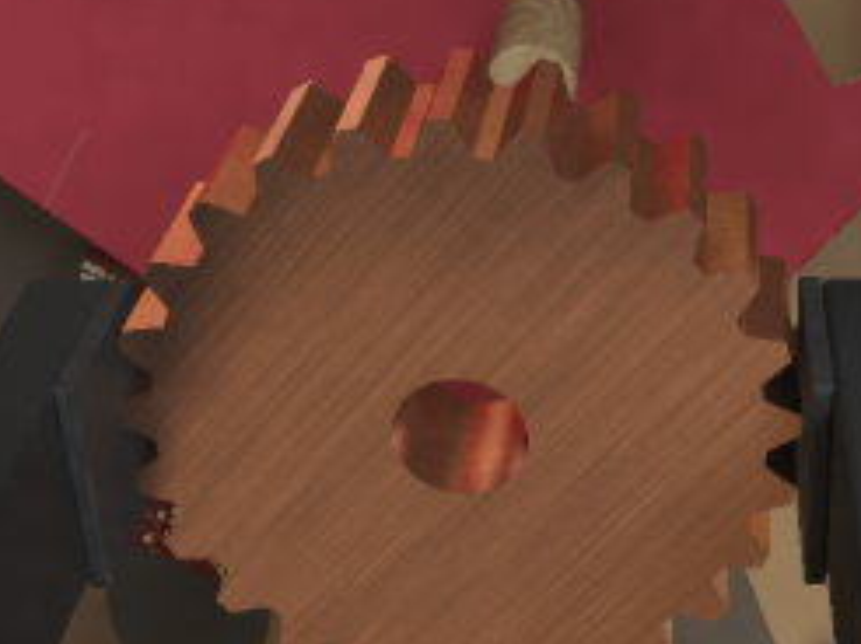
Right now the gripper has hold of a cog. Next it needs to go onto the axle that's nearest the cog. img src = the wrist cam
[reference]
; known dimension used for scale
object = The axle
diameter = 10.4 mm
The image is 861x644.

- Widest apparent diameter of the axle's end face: 61 px
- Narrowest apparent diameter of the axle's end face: 55 px
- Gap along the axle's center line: 60.4 mm
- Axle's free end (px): [529, 92]
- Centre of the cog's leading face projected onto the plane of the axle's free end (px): [529, 86]

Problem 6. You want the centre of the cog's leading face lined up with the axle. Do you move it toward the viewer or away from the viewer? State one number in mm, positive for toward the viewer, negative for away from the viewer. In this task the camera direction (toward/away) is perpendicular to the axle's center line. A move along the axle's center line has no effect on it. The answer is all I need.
-0.7

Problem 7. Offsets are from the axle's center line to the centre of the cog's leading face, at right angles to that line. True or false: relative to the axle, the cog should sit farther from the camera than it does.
True
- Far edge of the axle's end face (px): [524, 119]
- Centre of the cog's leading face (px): [481, 348]
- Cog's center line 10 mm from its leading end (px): [466, 408]
